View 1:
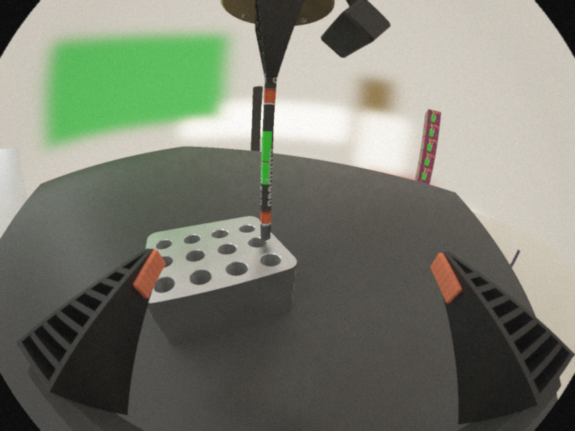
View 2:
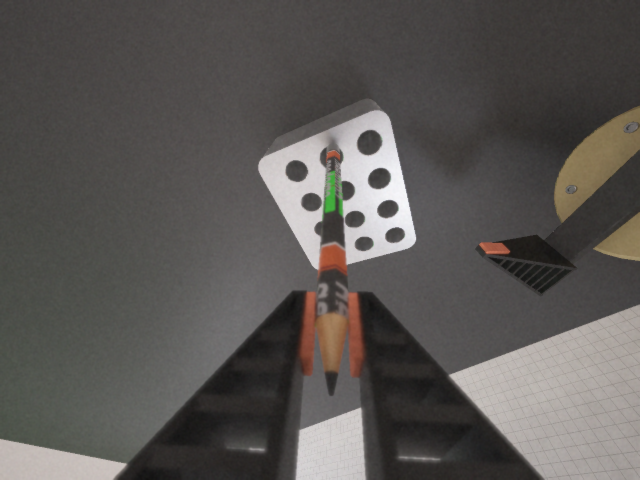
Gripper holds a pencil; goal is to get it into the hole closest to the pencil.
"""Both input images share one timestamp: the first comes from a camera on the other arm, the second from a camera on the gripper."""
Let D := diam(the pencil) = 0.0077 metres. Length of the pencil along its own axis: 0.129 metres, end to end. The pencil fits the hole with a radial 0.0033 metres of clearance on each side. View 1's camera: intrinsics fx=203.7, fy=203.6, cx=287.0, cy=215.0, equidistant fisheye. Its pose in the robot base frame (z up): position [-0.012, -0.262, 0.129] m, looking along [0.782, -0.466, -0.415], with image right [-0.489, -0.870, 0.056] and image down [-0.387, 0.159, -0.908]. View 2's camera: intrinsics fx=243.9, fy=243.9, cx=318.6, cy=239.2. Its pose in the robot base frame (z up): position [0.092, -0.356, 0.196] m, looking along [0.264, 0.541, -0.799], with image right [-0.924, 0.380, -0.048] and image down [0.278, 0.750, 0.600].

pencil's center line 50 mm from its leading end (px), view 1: (266, 172)
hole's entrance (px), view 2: (331, 158)

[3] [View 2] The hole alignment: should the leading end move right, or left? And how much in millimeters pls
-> left, 0.8 mm
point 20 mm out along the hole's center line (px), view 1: (256, 218)
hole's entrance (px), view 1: (257, 242)
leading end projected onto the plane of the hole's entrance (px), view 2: (333, 147)

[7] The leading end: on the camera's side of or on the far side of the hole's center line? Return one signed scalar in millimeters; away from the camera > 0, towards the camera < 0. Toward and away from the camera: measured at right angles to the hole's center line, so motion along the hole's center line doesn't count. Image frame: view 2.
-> -6.2

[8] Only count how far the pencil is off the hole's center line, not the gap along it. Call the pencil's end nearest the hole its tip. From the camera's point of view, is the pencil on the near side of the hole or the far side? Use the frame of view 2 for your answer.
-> The near side.
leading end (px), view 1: (265, 238)
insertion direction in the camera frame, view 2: [0.05, -0.60, 0.80]
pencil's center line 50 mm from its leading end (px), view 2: (332, 185)
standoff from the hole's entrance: 3.5 mm
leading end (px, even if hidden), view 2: (333, 149)
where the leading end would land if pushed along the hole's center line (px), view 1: (265, 242)
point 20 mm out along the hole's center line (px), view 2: (331, 170)

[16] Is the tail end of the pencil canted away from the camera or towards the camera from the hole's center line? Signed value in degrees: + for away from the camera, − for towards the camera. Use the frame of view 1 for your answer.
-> 0
